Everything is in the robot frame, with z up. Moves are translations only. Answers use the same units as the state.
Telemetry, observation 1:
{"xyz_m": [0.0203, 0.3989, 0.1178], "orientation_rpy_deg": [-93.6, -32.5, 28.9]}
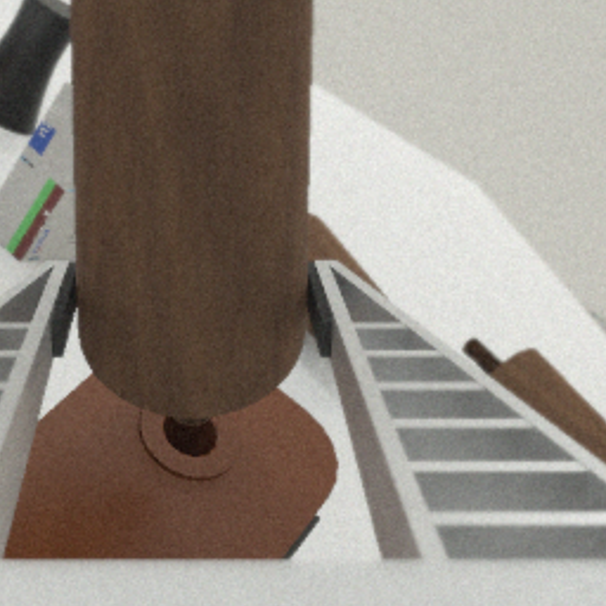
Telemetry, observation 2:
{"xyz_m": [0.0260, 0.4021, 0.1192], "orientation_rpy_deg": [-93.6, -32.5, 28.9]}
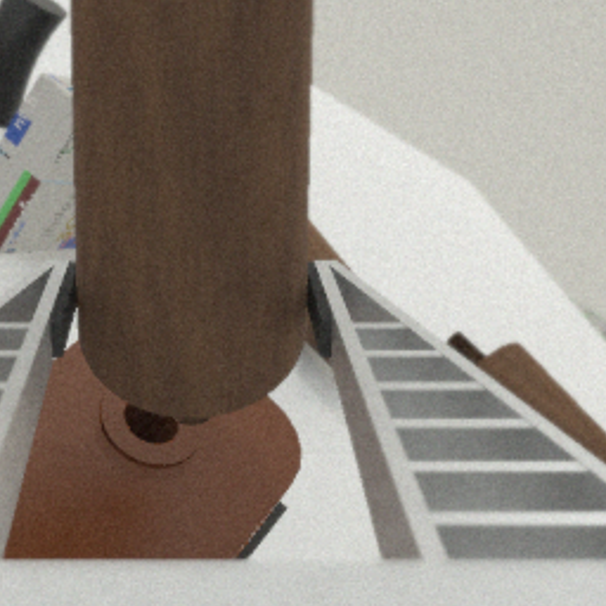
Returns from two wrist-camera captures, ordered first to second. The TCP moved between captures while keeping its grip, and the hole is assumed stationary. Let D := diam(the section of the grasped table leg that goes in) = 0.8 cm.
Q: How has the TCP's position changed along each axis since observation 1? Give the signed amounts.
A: [0.0057, 0.0032, 0.0014]
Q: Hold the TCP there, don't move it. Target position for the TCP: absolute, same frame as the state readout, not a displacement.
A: [0.0260, 0.4021, 0.1192]
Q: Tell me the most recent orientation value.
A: [-93.6, -32.5, 28.9]
